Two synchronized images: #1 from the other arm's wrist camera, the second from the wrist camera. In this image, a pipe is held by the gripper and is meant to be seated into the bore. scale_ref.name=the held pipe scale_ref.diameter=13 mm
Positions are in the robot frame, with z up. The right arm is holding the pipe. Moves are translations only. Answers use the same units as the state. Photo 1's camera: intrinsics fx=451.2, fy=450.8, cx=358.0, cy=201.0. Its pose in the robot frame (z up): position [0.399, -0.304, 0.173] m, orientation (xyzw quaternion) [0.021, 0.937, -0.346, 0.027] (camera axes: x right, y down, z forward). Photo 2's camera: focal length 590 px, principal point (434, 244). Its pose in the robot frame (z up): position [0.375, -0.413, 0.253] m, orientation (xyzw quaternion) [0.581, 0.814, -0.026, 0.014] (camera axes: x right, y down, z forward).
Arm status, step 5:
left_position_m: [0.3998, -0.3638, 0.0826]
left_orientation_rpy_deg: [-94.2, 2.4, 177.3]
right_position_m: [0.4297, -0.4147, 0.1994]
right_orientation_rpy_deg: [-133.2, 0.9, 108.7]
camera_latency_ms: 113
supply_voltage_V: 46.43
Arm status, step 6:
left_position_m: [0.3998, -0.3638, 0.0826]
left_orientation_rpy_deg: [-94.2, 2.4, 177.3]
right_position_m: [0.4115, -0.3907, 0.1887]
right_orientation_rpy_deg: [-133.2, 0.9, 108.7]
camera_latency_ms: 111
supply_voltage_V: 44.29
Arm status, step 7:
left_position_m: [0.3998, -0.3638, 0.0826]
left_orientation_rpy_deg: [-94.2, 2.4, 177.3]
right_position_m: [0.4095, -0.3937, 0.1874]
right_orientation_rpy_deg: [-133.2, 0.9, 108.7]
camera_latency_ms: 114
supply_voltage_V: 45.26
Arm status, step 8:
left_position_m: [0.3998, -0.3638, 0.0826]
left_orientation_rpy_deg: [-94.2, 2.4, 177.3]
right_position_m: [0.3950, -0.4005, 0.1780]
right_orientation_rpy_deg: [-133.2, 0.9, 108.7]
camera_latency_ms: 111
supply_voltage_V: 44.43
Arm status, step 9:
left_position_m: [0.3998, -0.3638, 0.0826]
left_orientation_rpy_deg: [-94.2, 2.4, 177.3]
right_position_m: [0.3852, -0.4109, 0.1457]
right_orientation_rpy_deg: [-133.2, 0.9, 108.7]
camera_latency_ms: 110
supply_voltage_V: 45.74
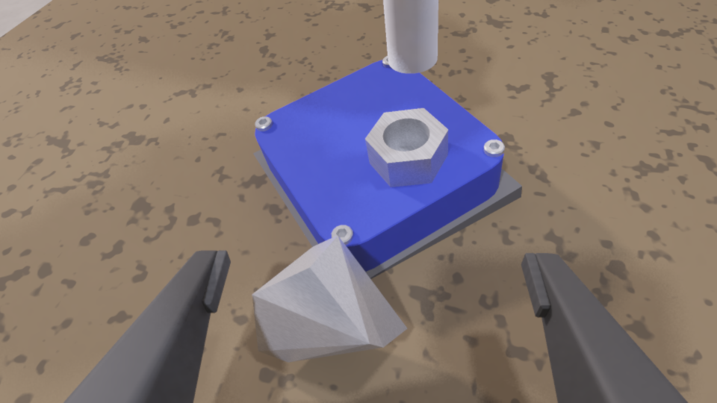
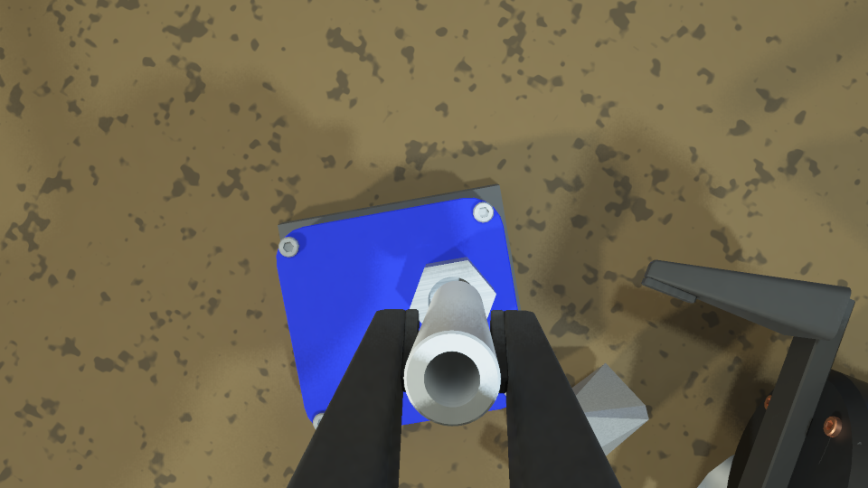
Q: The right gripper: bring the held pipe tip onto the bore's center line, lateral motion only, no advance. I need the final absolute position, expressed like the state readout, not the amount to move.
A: [0.3886, -0.4110, 0.1454]
